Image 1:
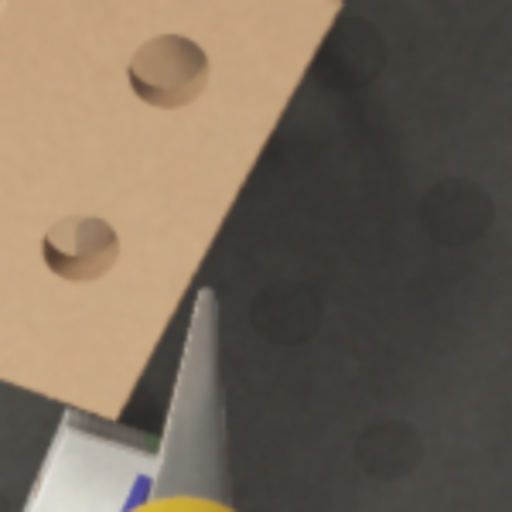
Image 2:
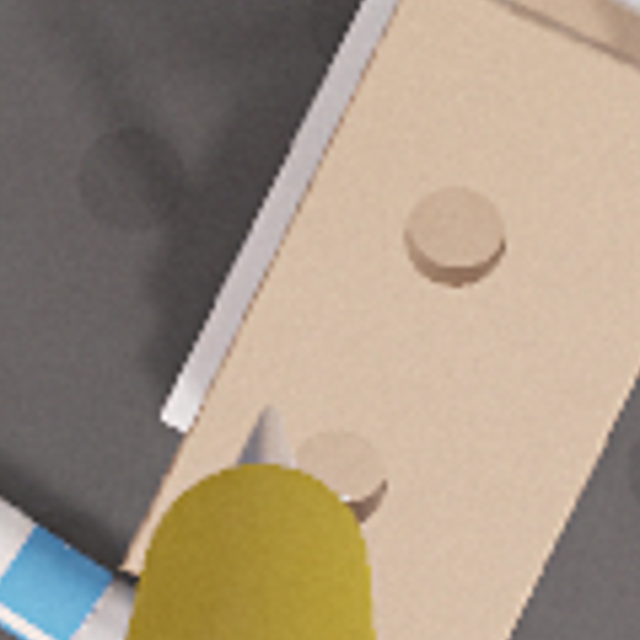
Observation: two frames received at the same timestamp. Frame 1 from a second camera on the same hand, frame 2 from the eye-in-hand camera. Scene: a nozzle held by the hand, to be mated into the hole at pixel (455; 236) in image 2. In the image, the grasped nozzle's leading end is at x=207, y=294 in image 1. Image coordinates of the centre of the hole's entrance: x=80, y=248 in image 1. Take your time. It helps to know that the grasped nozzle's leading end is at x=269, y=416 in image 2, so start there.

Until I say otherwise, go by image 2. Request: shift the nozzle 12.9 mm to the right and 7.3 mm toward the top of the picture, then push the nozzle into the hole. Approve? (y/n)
No. Swing the nozzle's back end 6° to the left and 4° toward the bottom of the picture, pivoting on its leading end. Then make that move, and slide it straight in.
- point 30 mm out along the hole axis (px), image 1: x=79, y=369
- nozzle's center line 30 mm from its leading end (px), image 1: x=192, y=469
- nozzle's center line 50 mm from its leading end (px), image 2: x=253, y=613
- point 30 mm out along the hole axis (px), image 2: x=439, y=326
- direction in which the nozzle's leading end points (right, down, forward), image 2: [-0.12, 0.04, 0.99]
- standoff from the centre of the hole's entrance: 28.4 mm
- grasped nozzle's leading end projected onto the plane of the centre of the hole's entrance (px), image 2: x=307, y=320
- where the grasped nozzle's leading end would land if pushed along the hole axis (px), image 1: x=192, y=187
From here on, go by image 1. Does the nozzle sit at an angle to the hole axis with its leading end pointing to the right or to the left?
right
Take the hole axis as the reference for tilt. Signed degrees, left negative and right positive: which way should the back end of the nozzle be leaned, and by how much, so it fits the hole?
+6°
